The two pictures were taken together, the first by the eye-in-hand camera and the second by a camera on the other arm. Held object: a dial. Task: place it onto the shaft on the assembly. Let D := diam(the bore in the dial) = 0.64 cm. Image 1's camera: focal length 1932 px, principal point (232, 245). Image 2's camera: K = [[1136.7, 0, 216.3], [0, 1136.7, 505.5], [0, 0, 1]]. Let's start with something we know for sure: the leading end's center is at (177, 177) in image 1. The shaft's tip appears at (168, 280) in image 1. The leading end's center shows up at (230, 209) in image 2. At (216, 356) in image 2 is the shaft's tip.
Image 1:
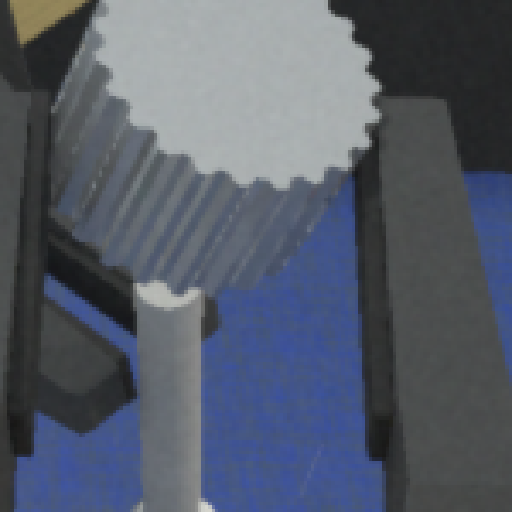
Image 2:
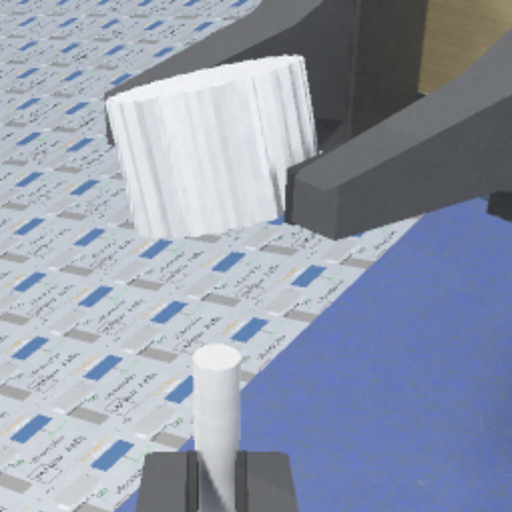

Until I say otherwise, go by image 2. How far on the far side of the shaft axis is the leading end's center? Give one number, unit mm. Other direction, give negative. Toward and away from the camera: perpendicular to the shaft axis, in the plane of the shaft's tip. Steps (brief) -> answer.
Image 2: leading end at (230, 209), shaft at (216, 356)
Image 1: leading end at (177, 177), shaft at (168, 280)
Let g be the gap along the axis, d the offset away from image 2's camera, and s the offset to the right in image 2
s ≈ 1.6 mm
In image 2 it looks 17.4 mm out along the axis: 0.84 g + 0.54 d = 17.4
In image 1 it looks 8.3 mm out along the axis: 0.58 g - 0.6 d - 0.55 s = 8.3
Solving: g = 18.8 mm, d = 2.9 mm
=> 2.9

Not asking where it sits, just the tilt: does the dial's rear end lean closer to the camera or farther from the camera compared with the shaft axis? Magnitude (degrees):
Farther, 14°

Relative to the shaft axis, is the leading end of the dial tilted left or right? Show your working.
Leading end at (230, 209)
10 mm back along its center line: (212, 124)
If it were straight, that would be at (230, 127)
The difference has a component of 18.1 px left
At about 8.71 px/mm, that's 18.1 / 8.71 = 2.1 mm
Its rear end leans asin(2.1 / 10) = 12° that way, so its leading end points right
=> Right
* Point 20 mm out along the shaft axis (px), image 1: (166, 137)
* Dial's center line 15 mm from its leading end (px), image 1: (239, 63)
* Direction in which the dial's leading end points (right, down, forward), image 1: [-0.33, 0.54, 0.77]
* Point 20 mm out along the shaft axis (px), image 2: (216, 211)
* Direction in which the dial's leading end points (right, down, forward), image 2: [0.21, 0.88, 0.43]
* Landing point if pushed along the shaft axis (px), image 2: (229, 344)
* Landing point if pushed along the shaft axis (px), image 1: (178, 310)
